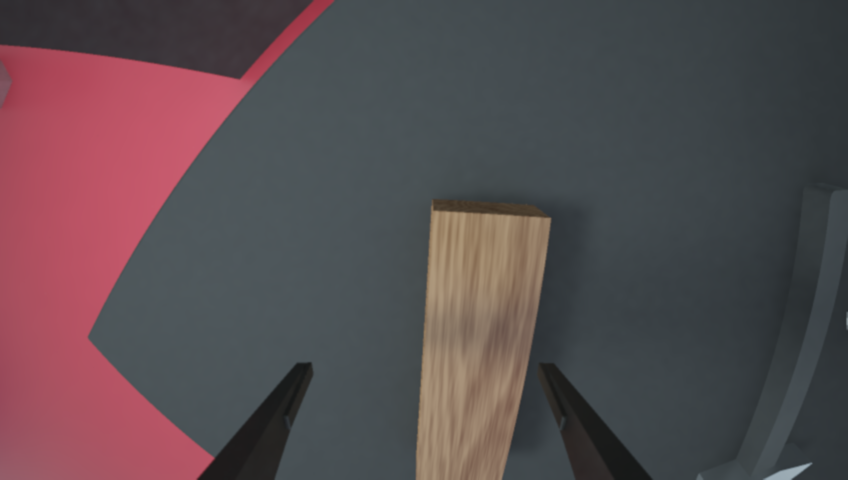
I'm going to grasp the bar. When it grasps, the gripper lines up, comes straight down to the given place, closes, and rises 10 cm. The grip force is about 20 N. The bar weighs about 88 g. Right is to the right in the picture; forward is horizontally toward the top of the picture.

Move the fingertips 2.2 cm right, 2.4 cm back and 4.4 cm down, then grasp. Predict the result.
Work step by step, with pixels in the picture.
Open fingertips: (391, 360) and (554, 356)
Their height above the table: 1.1 cm
Way in: clear.
The fingers overlap it by 1.4 cm from their tips.
Width at the pads: 4.2 cm
Once gripped, the pads press on it head-on.
Weight: about 88 g
Center of mass: (472, 360), 0.1 cm horizontally from the middle of where it's gripped
The pads can hold that.
Answer: It's held firmly, and lifts cleanly.

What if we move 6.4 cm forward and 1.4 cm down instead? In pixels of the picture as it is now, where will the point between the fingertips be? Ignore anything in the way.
(425, 164)

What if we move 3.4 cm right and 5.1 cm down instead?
(503, 305)

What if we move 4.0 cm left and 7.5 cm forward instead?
(284, 132)
